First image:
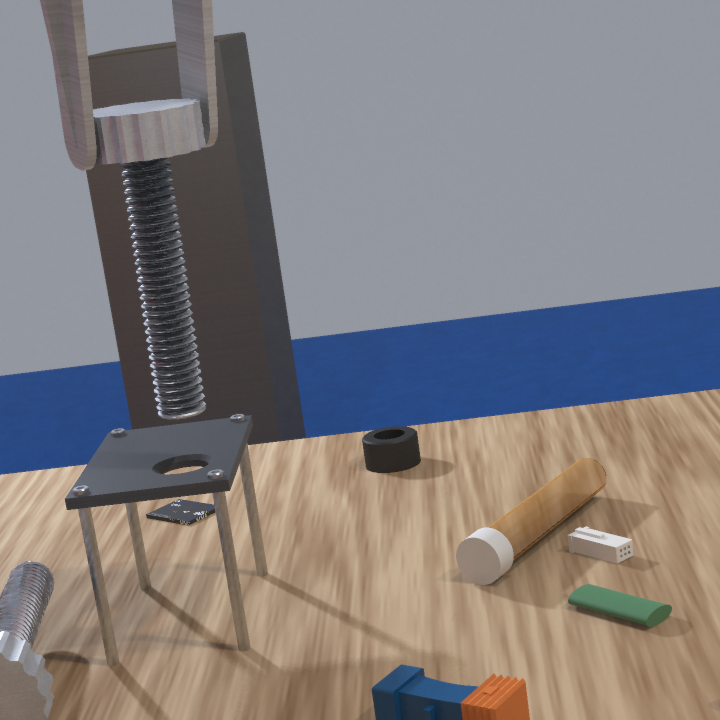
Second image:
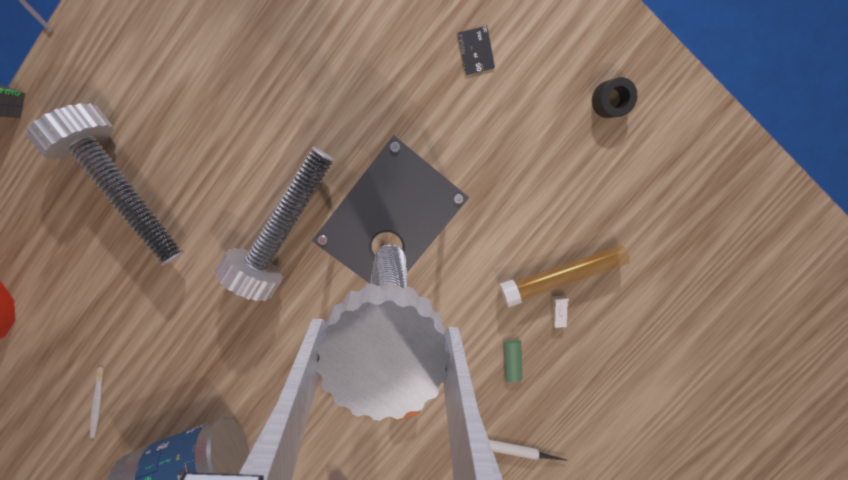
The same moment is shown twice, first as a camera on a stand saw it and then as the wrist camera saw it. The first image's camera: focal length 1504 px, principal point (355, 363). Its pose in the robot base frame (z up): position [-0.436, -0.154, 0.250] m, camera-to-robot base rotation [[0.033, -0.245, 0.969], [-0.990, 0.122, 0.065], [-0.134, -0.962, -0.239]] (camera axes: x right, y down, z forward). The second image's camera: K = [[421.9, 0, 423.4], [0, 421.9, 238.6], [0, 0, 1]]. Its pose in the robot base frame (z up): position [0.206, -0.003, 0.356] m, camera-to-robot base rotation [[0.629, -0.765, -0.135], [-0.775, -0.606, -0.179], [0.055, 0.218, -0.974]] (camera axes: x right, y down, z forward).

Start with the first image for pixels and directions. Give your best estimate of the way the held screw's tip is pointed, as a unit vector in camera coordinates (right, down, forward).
[0.11, 0.96, 0.27]
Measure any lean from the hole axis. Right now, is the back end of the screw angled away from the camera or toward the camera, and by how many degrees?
Toward the camera, 2 degrees
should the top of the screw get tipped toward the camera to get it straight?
no
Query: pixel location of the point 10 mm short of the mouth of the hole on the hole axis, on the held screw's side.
(178, 440)
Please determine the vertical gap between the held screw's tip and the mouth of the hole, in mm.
22 mm
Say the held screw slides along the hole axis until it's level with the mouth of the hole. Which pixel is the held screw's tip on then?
(190, 462)
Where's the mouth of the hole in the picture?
(182, 463)
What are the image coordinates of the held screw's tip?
(182, 412)
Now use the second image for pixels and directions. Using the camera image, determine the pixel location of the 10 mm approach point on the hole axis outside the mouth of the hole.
(386, 251)
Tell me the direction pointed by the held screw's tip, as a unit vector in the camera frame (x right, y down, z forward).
[-0.06, -0.26, 0.96]
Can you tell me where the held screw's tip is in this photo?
(390, 258)
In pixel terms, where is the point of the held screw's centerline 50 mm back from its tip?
(388, 287)
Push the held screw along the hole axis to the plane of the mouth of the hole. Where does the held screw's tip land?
(390, 250)
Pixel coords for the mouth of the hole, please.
(386, 247)
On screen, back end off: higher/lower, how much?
Lower, 2°
